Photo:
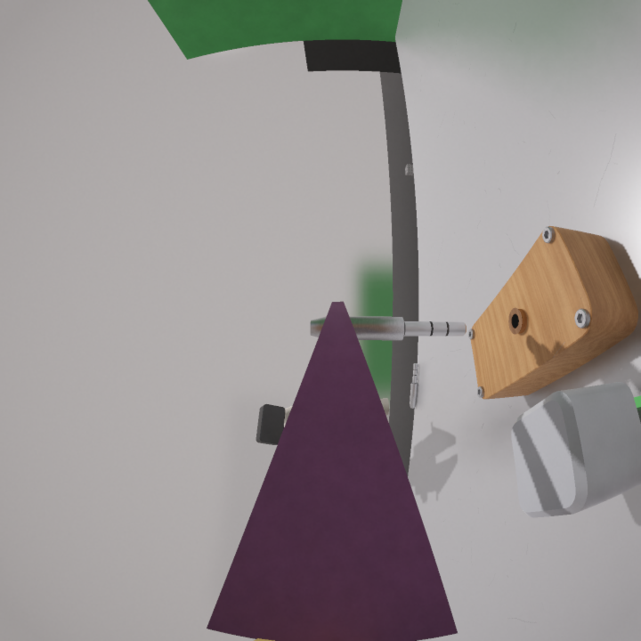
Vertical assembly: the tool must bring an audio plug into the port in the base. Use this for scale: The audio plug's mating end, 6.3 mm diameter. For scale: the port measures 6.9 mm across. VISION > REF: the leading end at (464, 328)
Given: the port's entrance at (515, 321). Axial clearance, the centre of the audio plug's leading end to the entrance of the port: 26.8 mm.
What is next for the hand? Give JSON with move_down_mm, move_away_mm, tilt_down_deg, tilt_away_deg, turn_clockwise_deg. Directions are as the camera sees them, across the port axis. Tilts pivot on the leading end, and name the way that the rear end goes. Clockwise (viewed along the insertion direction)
{"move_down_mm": -3.6, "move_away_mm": -1.9, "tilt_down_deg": 0, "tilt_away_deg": 0, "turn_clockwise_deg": 0}
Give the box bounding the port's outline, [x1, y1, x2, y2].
[511, 313, 518, 328]
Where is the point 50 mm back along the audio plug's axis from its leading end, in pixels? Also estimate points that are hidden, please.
(356, 328)
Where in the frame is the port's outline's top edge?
(515, 313)
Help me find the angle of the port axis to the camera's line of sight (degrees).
57°
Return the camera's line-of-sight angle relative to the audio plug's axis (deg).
66°
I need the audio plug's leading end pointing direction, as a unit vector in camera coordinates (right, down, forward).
[1.00, 0.01, -0.05]
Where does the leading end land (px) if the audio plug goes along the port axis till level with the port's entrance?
(513, 328)
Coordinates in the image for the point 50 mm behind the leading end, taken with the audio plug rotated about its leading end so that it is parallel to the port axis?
(356, 329)
